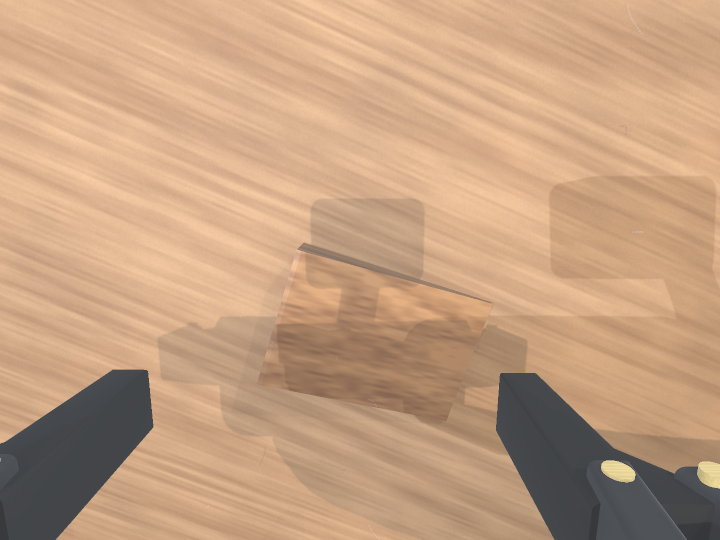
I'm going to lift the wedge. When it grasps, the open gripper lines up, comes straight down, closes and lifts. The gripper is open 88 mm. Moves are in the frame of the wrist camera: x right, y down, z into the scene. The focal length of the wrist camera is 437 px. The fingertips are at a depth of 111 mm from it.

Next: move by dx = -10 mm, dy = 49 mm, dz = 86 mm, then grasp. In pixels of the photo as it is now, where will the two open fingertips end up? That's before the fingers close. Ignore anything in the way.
(220, 452) and (414, 454)

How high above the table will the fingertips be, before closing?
13 mm

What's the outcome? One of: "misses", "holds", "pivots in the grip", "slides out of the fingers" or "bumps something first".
misses
